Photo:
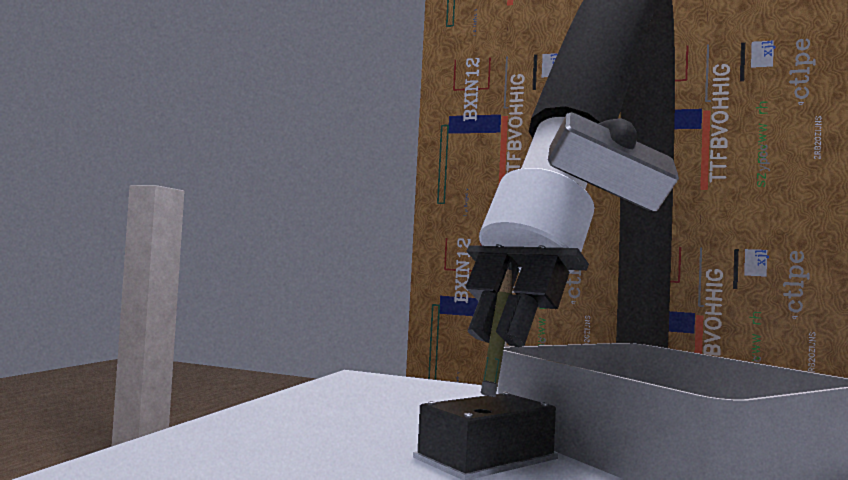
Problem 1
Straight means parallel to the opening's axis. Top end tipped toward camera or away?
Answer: away

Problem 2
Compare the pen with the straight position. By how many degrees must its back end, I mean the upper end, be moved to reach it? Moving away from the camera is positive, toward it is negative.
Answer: -13°

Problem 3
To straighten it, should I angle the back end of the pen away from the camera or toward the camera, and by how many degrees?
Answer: Toward the camera, 13 degrees

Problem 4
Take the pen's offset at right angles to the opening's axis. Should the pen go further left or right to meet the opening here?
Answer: left

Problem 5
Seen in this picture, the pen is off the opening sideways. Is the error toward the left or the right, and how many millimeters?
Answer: Toward the right, 2.8 mm

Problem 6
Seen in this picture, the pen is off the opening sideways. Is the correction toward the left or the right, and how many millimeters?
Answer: Toward the left, 2.8 mm

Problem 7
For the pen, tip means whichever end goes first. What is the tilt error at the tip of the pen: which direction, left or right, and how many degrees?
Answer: Left, 7°

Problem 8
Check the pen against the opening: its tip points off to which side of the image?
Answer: Left
